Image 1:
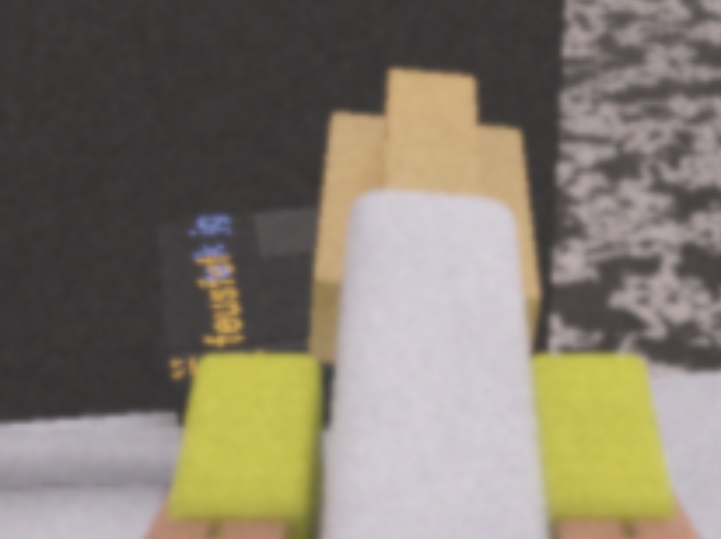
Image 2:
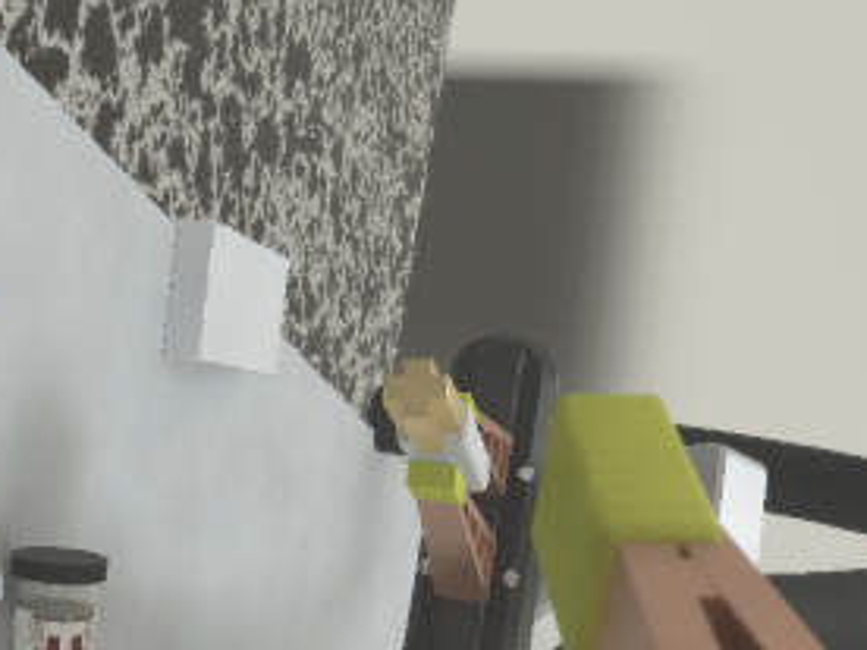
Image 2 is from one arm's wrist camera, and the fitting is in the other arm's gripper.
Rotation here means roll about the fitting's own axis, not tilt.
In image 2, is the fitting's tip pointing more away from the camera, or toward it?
toward

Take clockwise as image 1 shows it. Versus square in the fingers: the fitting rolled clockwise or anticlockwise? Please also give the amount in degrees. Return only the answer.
6 degrees clockwise

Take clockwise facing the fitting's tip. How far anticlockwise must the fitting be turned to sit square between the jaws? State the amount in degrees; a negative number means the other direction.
-6
